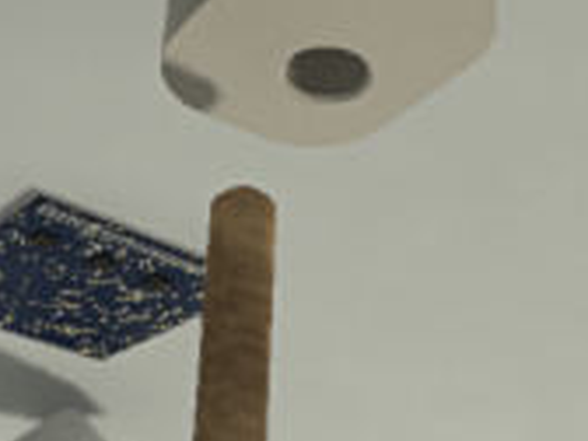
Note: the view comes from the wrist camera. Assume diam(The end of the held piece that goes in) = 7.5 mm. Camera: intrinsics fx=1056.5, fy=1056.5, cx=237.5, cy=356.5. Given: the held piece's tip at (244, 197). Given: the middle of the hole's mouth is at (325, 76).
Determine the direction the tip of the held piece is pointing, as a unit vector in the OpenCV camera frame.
[0.05, -0.91, 0.40]

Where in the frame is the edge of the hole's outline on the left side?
(284, 74)

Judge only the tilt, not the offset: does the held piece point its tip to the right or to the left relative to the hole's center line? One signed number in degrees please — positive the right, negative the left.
-1

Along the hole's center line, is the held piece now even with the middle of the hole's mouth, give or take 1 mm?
No

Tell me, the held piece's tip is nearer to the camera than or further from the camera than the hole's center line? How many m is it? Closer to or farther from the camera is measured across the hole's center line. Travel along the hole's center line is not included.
Further, 0.0093 m

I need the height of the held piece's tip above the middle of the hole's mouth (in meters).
0.0100 m

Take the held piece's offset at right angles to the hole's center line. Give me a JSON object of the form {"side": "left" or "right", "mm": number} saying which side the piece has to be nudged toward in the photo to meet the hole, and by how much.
{"side": "right", "mm": 8.2}

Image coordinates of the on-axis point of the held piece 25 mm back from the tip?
(232, 405)

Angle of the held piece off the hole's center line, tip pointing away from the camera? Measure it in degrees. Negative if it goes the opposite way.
3

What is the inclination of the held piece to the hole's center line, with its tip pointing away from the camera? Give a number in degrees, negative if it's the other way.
3

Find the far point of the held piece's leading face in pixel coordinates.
(244, 209)

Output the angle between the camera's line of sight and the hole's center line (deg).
54°

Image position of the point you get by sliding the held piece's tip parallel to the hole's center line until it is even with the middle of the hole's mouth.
(249, 121)

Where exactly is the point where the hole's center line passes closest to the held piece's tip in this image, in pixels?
(322, 157)
